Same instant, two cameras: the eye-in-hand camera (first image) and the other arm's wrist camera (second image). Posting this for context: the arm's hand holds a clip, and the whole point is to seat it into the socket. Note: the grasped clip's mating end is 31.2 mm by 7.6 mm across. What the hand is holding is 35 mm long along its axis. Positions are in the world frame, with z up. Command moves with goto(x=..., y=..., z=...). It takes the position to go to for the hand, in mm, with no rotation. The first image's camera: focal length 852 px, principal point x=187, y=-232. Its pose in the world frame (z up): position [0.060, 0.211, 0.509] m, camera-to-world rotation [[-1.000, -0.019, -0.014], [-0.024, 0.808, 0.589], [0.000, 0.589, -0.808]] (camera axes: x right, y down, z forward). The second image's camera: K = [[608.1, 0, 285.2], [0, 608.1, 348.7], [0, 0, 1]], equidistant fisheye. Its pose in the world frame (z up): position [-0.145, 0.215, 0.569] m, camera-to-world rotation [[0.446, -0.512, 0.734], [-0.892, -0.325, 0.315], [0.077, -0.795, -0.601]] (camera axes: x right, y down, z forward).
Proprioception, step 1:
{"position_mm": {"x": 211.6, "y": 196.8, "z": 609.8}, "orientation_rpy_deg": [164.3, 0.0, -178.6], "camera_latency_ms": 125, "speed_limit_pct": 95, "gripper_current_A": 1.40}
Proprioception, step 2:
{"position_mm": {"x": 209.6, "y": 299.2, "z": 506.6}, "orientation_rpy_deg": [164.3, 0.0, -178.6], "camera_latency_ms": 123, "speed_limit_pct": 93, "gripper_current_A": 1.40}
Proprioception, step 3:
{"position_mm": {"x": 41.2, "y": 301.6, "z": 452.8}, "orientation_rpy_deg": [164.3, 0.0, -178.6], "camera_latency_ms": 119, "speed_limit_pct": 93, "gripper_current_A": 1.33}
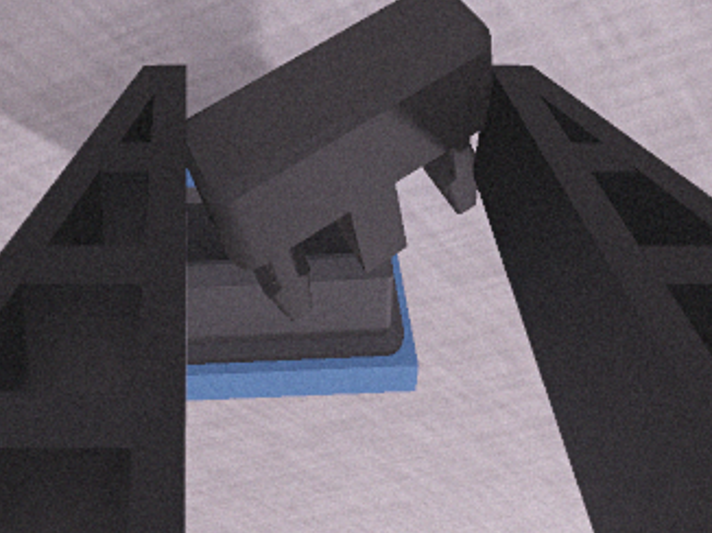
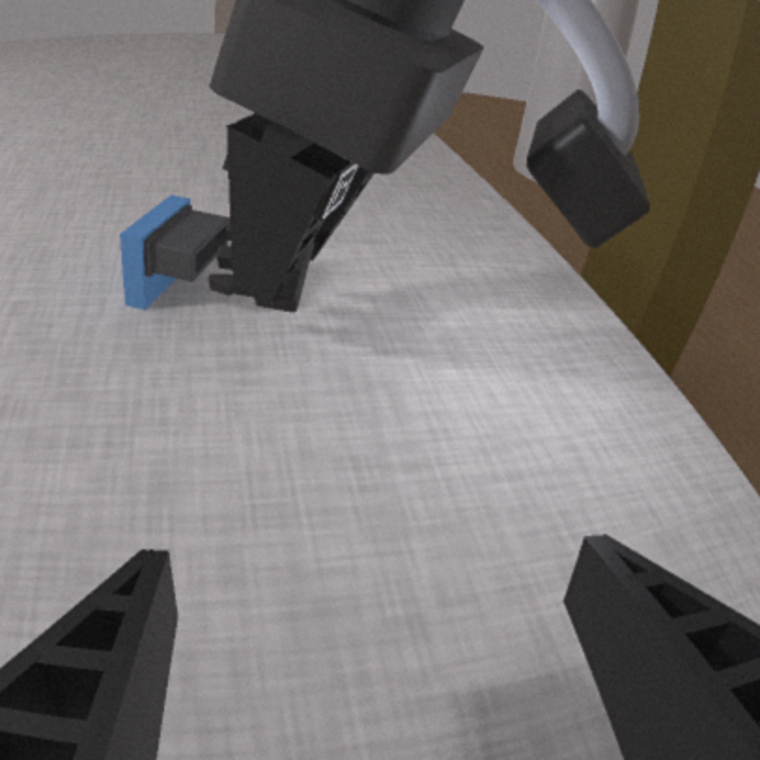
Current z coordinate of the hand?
452.8 mm

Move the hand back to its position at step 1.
goto(x=211.6, y=196.8, z=609.8)
